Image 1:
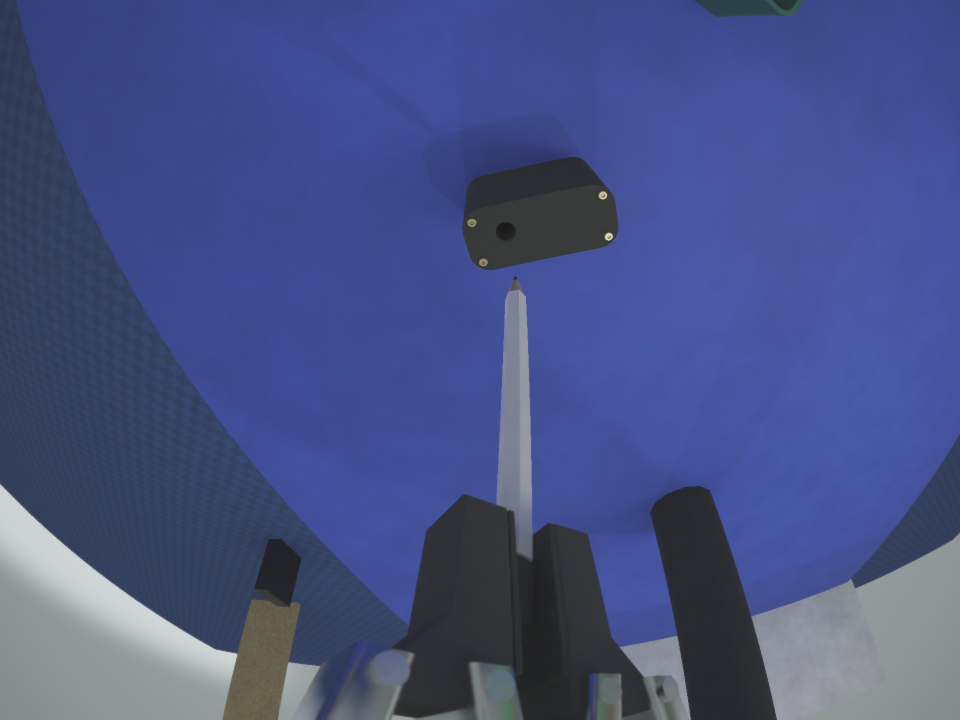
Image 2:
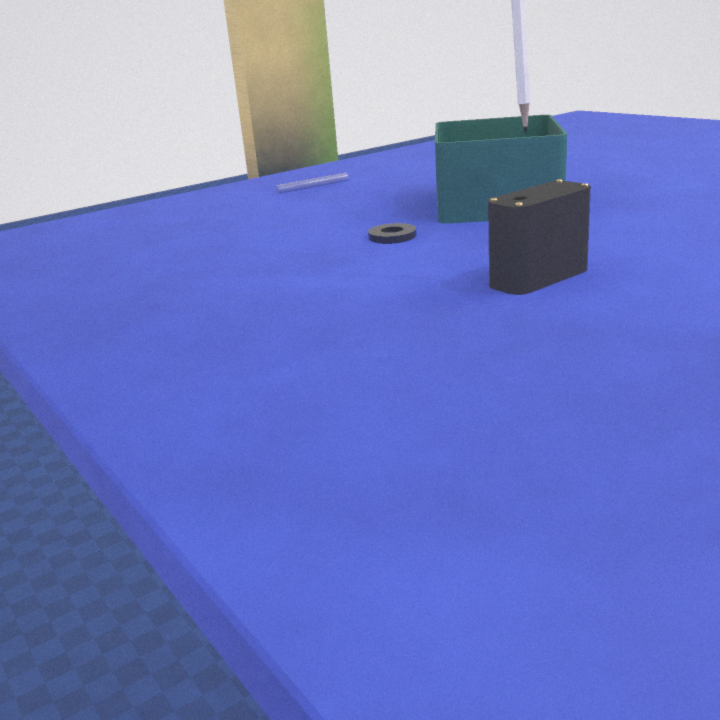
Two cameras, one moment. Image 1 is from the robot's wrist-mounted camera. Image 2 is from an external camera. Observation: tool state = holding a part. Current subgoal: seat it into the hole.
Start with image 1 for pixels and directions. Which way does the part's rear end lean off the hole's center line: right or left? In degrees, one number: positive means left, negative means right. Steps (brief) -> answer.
Leading end at (515, 276)
50 mm back along its center line: (515, 351)
If it were straight, that would be at (524, 357)
The difference has a component of 8.5 px left
At about 3.43 px/mm, that's 8.5 / 3.43 = 2.5 mm
Its rear end leans asin(2.5 / 50) = 3° that way, so its leading end points right
So: 3
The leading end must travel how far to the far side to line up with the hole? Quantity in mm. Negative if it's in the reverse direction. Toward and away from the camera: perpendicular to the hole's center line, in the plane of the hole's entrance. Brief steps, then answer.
Image 1: leading end at (515, 276), hole at (505, 231)
Image 2: leading end at (525, 133), hole at (519, 197)
Let g be the gap along the axis, d the offset away from image 1's camera, and s the offset to the right in image 1
s ≈ 2.0 mm
In image 1 it looks 17.6 mm out along the axis: 0.38 g + 0.93 d - 0.01 s = 17.6
In image 2 it looks 36.8 mm out along the axis: 0.97 g - 0.18 d + 0.15 s = 36.8
Solving: g = 38.2 mm, d = 3.3 mm
So: -3.3
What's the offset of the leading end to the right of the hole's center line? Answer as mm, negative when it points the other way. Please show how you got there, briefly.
Leading end at (515, 276), hole at (505, 231)
Gap along the axis ≈ 38.2 mm
Pushed straight in, it lands at (510, 238)
Its miss has a component of 4.3 px right
Scale that way ≈ 2.2 px/mm
Offset = 4.3 / 2.2 = 2.0 mm
So: 2.0
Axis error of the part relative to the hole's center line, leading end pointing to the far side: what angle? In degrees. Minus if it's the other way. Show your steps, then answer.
If it were straight, the part would be seen about 28° from end-on
It's seen about 26° from end-on
Its rear end leans 28 - 26 = 2° to the near side, so its leading end points to the far side
So: 2
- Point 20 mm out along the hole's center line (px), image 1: (507, 249)
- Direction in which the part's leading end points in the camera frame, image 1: [0.06, -0.59, 0.81]
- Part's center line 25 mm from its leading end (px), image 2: (523, 89)
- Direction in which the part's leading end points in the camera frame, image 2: [0.14, 0.91, 0.40]
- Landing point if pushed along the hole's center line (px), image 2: (525, 198)
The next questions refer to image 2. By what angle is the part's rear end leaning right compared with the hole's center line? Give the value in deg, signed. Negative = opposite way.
-4
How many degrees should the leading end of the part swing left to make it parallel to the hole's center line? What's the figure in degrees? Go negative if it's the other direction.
4
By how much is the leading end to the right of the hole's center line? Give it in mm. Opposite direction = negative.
3.7
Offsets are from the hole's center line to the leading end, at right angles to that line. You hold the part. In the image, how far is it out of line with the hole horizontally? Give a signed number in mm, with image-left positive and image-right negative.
-3.7 mm
